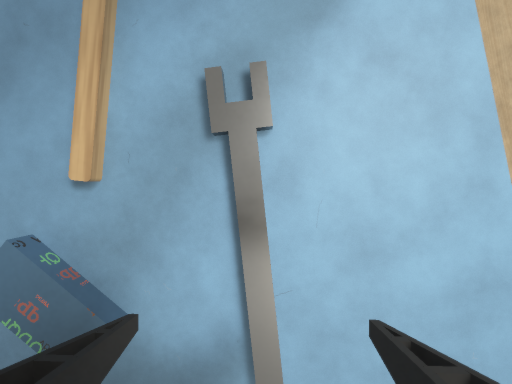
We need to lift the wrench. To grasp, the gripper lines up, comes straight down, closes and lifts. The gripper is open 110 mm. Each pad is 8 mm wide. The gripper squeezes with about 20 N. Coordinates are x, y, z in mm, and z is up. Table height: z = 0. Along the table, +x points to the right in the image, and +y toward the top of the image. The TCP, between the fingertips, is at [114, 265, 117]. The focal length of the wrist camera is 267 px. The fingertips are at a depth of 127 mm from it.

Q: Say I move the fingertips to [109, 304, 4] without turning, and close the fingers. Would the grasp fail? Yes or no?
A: No

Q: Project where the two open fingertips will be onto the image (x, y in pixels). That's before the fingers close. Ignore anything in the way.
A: [191, 215] and [314, 216]

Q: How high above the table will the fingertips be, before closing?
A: 4 mm

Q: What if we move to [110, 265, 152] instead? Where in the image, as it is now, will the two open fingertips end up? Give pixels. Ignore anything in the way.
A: [79, 373] and [397, 383]

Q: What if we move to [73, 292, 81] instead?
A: [100, 248] and [278, 251]

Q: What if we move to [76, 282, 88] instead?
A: [98, 268] and [283, 272]

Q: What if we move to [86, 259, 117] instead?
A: [82, 334] and [309, 340]
